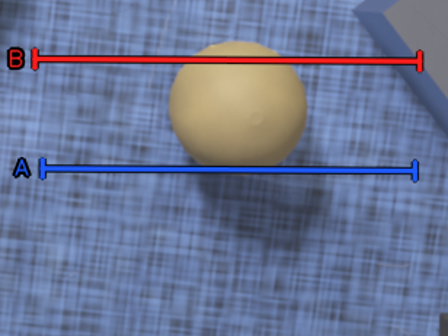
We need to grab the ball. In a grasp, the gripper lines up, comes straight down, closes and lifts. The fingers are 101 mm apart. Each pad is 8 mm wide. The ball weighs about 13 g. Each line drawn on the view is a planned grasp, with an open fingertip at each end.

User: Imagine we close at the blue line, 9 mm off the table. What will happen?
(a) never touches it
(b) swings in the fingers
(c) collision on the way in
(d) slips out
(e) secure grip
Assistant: d
